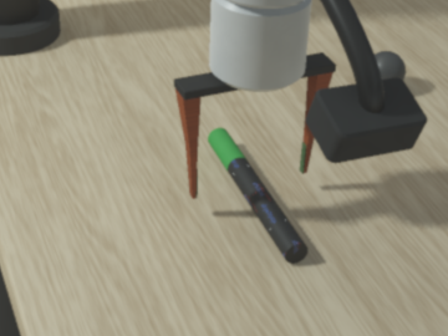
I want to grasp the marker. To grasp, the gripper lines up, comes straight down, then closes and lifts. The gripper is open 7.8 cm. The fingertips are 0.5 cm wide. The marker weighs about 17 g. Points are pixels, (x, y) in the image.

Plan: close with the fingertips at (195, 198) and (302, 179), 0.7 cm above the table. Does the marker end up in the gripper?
Yes
